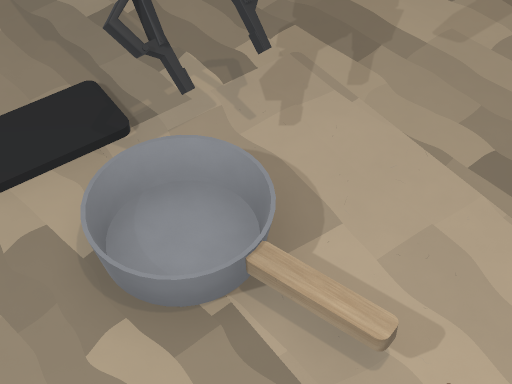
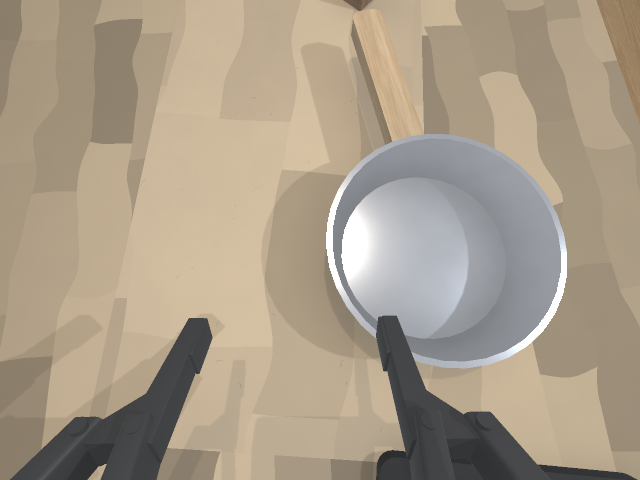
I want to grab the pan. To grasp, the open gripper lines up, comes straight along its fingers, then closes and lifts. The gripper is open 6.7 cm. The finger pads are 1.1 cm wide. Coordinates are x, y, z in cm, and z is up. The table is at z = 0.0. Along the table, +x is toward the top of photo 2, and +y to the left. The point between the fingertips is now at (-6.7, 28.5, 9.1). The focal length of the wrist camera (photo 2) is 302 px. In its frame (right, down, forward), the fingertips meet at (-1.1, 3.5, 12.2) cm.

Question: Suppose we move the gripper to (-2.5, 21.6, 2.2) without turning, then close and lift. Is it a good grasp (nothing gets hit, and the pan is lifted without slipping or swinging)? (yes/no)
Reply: no
